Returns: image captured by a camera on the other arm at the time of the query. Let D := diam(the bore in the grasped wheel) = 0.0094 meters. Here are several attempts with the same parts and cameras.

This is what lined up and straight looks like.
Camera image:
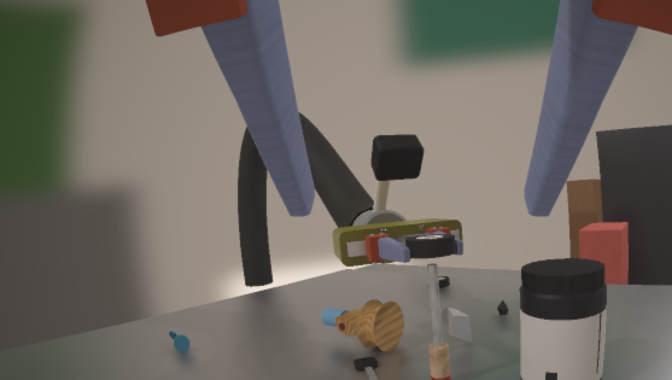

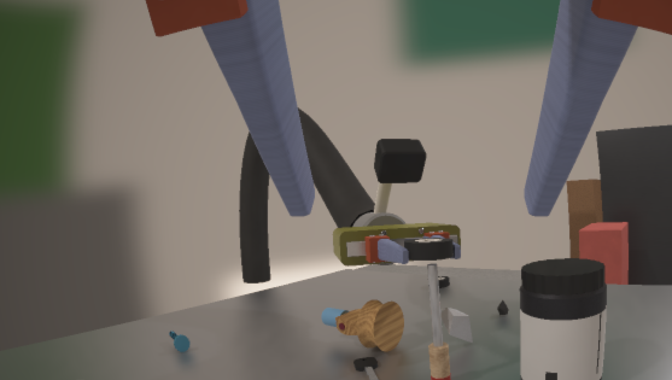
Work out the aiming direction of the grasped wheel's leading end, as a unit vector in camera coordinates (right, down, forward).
[0.04, 1.00, 0.07]

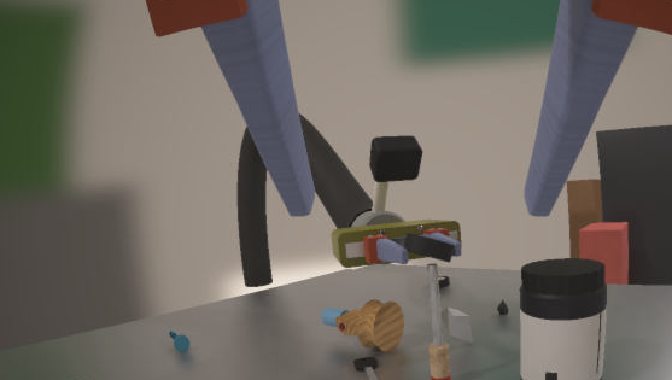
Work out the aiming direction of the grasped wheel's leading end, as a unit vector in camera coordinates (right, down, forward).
[-0.26, 0.96, -0.06]

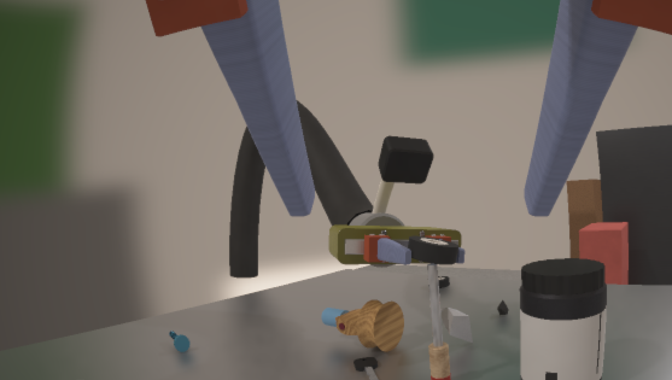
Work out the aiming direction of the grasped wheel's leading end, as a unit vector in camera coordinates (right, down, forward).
[-0.17, 0.98, 0.11]

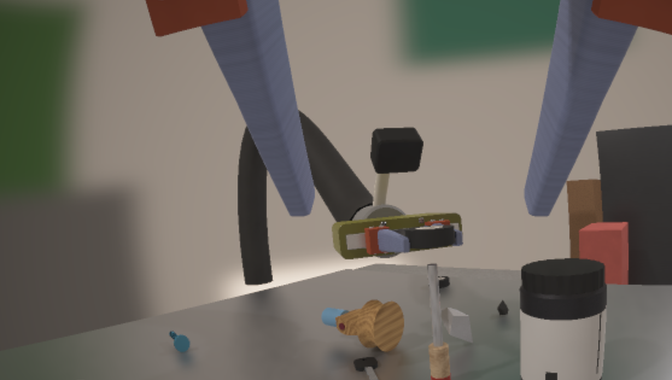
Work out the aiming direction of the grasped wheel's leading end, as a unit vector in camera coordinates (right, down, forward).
[0.08, 0.99, 0.09]

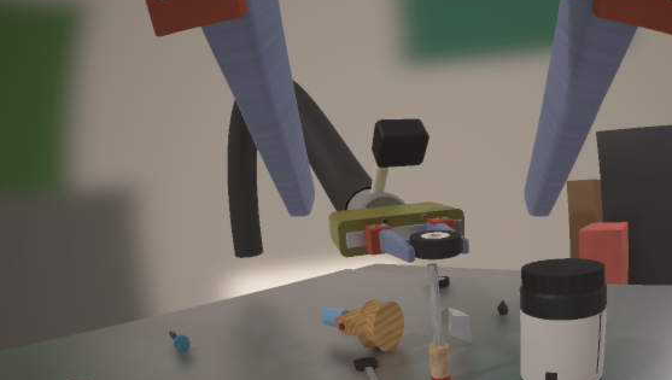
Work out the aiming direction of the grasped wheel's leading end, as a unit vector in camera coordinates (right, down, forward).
[0.05, 0.98, 0.19]

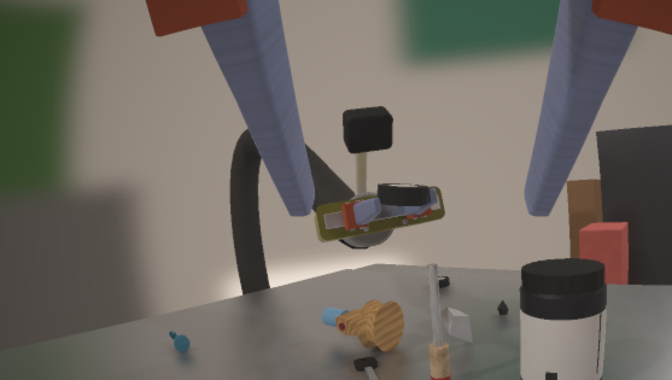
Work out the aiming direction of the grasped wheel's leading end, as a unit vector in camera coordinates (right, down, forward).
[-0.05, 0.98, 0.18]

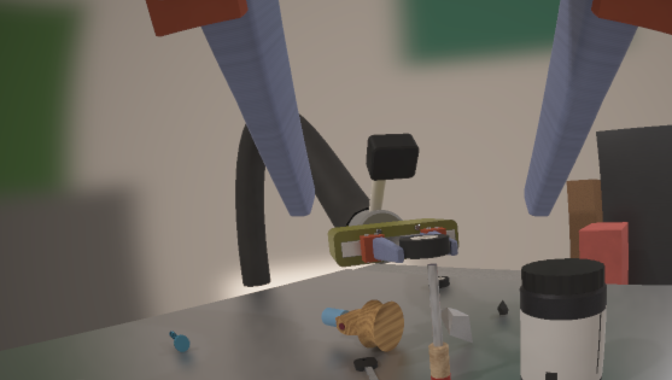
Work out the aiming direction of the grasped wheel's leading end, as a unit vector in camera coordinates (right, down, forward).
[0.08, 0.99, 0.08]
